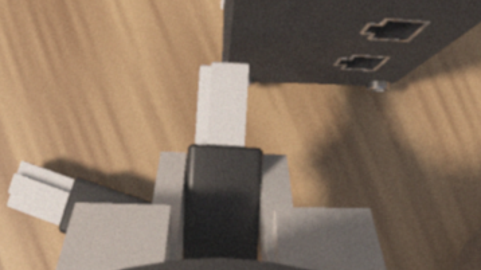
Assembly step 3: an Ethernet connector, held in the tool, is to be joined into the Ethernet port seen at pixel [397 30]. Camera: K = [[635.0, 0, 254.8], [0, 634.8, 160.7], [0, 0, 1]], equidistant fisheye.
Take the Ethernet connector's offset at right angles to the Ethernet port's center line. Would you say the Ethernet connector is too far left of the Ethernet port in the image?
Yes
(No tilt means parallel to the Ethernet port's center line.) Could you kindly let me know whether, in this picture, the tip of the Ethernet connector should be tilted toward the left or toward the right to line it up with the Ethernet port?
The tip should be tilted toward the left.
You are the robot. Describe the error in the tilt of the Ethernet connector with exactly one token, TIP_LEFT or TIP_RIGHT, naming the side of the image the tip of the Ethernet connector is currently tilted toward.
TIP_RIGHT
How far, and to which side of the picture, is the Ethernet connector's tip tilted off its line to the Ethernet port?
2° to the right
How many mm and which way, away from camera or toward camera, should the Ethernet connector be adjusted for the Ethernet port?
6.7 mm toward the camera.
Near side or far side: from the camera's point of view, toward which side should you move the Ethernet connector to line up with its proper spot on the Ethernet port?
Near side
